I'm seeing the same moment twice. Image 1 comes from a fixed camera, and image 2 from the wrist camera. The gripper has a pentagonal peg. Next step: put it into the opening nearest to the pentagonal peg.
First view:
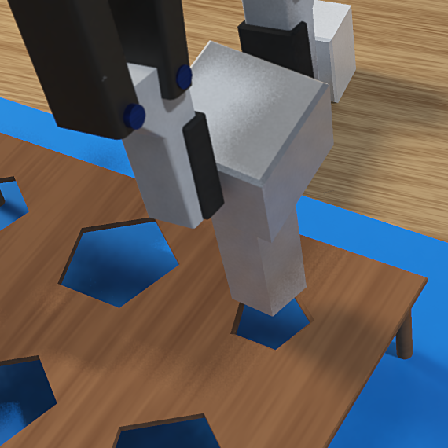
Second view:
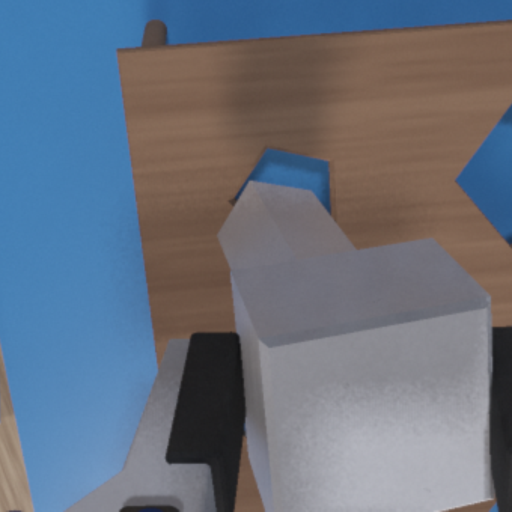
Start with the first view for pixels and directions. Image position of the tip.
x=267, y=283
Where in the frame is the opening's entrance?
x=271, y=316
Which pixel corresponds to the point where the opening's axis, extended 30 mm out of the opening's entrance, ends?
x=256, y=243
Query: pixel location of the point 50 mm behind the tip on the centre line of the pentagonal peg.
x=247, y=176
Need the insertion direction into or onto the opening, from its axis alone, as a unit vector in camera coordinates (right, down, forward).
[0.08, 0.63, 0.77]
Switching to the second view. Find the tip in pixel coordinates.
x=270, y=226
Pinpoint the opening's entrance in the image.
x=287, y=195
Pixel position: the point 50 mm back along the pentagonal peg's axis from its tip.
x=335, y=339
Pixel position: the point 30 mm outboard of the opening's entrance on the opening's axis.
x=301, y=268
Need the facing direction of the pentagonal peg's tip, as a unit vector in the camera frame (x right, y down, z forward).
[-0.26, -0.25, 0.93]
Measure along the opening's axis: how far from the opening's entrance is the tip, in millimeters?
9 mm
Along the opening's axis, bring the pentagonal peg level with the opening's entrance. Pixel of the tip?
x=267, y=207
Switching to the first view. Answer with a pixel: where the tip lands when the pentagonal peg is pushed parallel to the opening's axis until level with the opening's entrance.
x=271, y=303
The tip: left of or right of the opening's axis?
right
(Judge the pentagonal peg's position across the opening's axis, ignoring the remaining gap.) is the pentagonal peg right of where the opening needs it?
yes
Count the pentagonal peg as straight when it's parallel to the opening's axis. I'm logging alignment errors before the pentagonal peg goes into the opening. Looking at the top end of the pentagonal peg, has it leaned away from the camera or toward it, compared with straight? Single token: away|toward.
toward
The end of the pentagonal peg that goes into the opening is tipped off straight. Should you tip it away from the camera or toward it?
toward
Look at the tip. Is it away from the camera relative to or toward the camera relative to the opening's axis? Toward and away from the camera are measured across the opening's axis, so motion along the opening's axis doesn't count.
away
